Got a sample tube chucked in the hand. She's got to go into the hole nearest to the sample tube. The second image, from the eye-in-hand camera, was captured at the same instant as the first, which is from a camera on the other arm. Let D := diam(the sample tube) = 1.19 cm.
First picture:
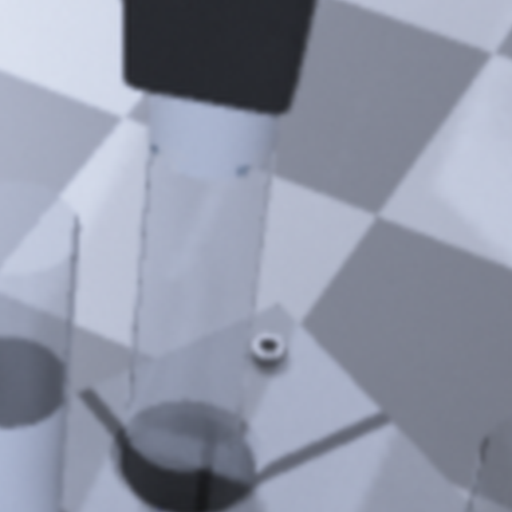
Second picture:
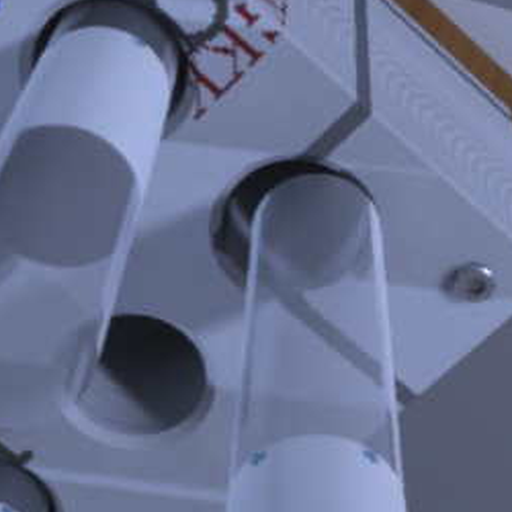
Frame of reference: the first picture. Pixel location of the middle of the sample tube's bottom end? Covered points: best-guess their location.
[181, 432]

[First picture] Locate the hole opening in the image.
[188, 458]

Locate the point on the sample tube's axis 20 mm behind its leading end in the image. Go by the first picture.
[195, 297]

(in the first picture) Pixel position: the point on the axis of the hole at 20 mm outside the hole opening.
[204, 327]

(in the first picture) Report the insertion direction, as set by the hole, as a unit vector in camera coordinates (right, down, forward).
[0.05, 0.65, 0.76]

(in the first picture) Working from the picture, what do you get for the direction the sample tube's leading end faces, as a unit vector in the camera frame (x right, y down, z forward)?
[0.06, 0.66, 0.75]

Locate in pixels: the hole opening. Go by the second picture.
[295, 232]

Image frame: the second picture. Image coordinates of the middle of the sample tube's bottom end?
[316, 226]

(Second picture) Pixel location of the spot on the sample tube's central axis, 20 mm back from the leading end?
[316, 341]

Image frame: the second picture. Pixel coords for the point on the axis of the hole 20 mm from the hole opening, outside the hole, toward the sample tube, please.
[288, 347]

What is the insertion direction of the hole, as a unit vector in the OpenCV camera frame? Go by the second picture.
[0.00, -0.39, 0.92]

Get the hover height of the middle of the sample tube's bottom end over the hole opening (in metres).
0.001

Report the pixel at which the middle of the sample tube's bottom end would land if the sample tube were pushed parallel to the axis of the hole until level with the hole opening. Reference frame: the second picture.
[316, 219]

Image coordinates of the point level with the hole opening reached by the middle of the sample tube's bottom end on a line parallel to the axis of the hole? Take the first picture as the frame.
[180, 441]

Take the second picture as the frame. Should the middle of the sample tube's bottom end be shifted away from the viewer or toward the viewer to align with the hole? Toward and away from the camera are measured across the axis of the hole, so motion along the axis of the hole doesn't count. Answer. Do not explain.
Away

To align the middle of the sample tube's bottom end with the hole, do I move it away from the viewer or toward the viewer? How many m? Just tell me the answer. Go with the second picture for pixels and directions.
0.001 m away

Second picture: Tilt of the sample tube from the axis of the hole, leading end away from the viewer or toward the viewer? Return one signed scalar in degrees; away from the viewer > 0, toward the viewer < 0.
1
